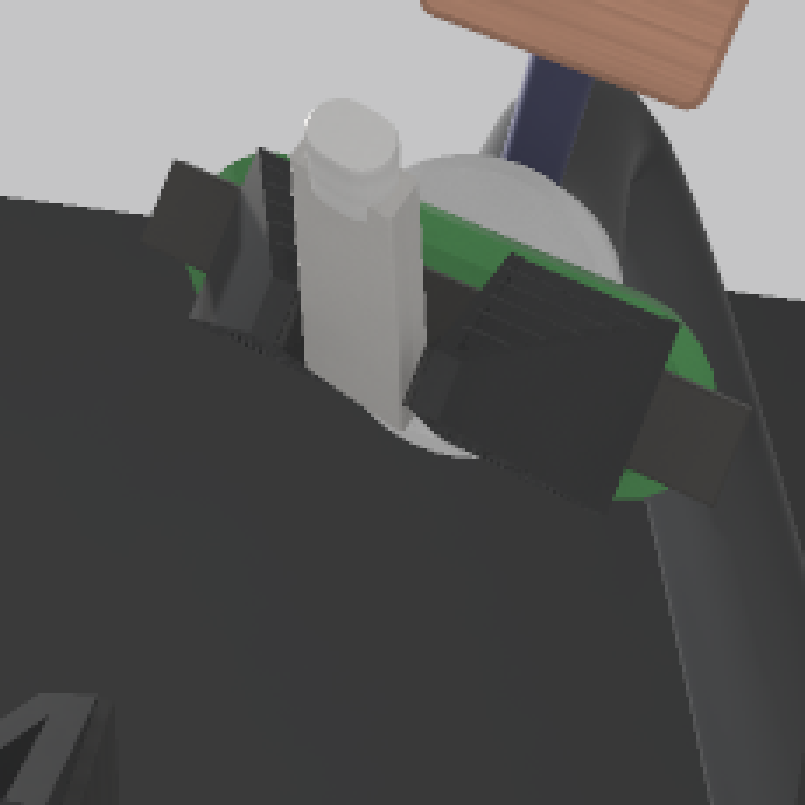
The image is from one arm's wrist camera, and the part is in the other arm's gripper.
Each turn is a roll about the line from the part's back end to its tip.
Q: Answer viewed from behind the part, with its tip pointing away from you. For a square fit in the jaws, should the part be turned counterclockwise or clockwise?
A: Clockwise
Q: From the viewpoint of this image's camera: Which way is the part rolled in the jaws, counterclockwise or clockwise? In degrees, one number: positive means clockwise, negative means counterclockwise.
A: 9
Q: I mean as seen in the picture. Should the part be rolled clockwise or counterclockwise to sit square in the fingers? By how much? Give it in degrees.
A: Counterclockwise, 9°
